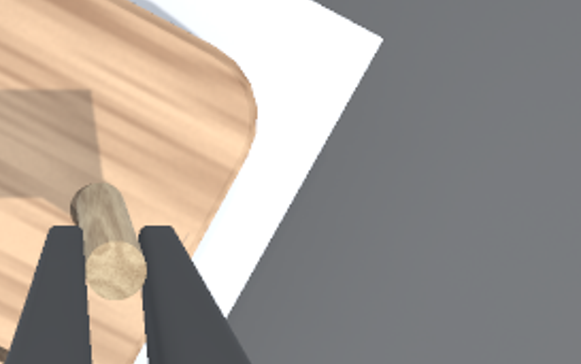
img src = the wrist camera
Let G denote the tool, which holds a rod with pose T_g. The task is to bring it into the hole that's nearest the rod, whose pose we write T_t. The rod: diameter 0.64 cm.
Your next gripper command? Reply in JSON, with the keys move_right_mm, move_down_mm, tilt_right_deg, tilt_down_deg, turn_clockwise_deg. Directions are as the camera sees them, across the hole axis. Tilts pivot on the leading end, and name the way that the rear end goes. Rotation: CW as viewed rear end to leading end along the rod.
{"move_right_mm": -0.6, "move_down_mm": 0.4, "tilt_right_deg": 0, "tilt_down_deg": 0, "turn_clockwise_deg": 0}
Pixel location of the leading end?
(100, 206)
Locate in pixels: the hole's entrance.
(96, 209)
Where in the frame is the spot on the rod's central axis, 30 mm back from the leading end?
(112, 255)
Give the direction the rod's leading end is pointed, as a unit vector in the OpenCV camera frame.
[0.00, -0.22, 0.98]
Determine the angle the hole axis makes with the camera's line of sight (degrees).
11°
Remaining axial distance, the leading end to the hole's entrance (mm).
Can't tell exactly when looking along the axis: roughly 0 to 15 mm. A side view would settle it.
